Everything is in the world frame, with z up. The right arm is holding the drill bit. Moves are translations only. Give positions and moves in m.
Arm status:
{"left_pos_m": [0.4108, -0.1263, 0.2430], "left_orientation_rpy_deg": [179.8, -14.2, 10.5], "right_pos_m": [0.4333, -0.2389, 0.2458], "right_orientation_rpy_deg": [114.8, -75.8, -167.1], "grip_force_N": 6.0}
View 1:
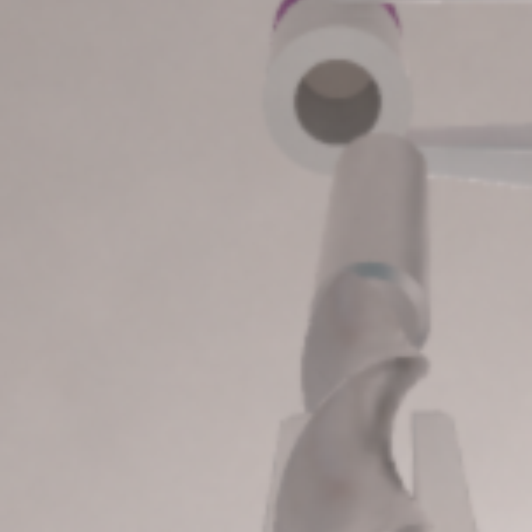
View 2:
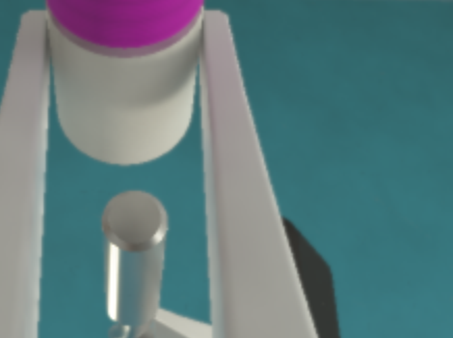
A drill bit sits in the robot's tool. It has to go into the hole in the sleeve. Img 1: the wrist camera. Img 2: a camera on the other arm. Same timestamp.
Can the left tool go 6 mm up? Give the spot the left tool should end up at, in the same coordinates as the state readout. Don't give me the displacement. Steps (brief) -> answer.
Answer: Now at [0.4108, -0.1263, 0.2430]
Move by [0.0000, 0.0000, 0.0060]
x: 0.4108 + 0.0000 = 0.4108
y: -0.1263 + 0.0000 = -0.1263
z: 0.2430 + 0.0060 = 0.2490
=> [0.4108, -0.1263, 0.2490]
